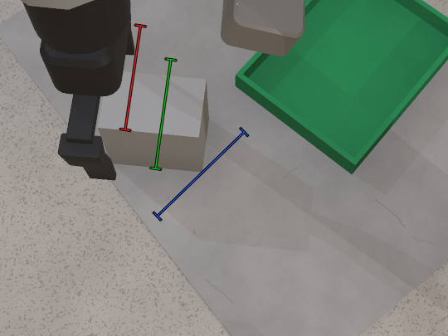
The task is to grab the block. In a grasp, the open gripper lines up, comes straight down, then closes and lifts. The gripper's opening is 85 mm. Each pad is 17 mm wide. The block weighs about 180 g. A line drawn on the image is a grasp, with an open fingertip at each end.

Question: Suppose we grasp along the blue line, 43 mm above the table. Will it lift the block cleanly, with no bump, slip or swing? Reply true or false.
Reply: false
